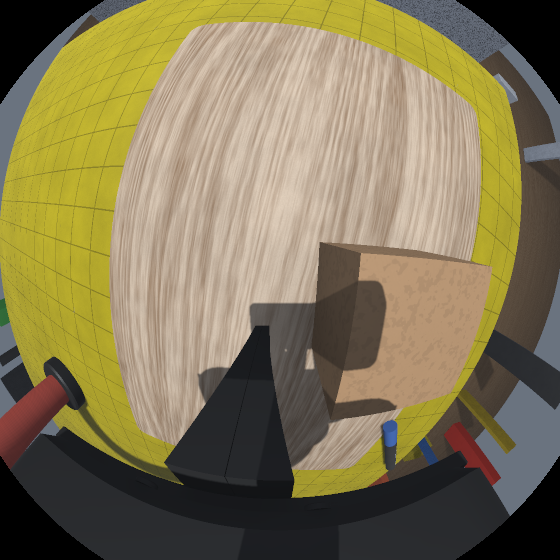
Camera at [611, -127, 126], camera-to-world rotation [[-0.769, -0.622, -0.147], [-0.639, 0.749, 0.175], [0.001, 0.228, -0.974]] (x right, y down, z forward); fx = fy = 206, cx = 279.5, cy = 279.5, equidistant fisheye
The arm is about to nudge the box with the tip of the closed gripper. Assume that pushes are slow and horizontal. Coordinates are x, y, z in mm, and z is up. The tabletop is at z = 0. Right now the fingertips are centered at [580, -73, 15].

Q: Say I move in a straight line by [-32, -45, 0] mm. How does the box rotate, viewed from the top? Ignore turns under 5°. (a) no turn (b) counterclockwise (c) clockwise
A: a
